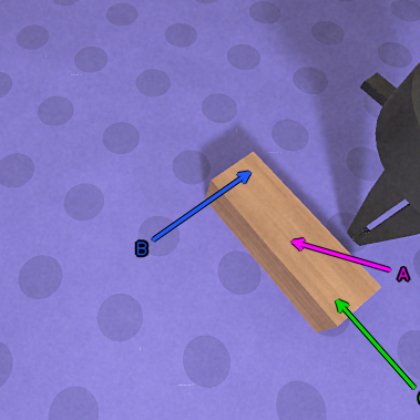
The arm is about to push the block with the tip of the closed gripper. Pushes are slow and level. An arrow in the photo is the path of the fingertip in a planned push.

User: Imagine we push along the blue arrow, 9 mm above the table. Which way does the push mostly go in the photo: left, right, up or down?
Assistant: right

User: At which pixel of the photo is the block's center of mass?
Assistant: [283, 238]

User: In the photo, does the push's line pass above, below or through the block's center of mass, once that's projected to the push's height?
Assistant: Above it

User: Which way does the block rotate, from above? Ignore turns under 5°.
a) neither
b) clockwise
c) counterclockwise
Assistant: b
